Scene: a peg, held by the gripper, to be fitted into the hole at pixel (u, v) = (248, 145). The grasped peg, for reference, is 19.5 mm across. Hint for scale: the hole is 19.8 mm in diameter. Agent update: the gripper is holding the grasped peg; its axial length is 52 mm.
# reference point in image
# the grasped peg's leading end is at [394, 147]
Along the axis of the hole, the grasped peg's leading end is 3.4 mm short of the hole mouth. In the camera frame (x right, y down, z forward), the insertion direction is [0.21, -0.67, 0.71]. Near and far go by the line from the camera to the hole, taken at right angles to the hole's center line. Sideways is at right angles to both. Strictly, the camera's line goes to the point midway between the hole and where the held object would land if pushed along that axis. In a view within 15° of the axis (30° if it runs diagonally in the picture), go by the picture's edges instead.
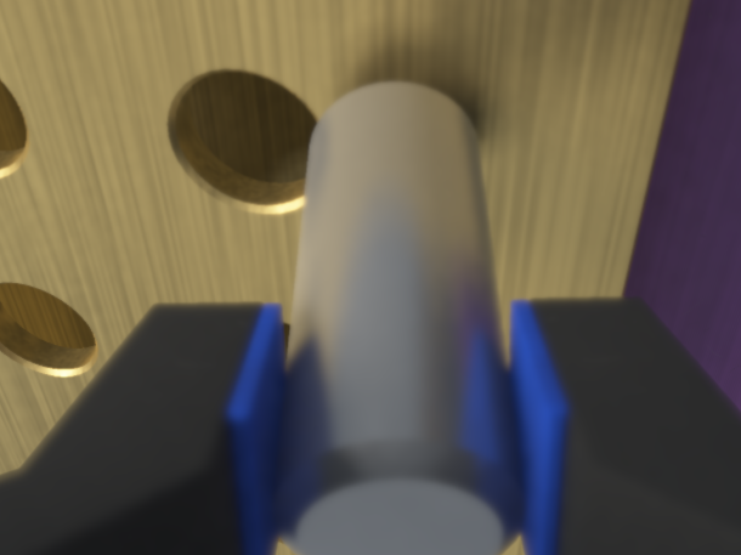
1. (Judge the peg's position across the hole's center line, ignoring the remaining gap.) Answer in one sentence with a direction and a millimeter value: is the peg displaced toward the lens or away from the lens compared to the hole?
It is displaced 12 mm toward the lens.
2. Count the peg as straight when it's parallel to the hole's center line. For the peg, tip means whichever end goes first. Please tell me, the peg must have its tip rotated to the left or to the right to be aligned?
To the right.
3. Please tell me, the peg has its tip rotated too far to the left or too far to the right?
Too far to the left.
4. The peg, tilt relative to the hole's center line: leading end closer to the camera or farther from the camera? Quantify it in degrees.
5 deg farther
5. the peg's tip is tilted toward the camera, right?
no
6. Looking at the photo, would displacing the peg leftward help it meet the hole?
Yes
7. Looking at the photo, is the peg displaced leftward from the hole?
No
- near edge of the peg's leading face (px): [421, 93]
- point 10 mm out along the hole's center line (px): [221, 192]
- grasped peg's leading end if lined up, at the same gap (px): [239, 161]
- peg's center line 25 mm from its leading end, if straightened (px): [343, 289]
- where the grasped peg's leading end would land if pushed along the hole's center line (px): [399, 131]
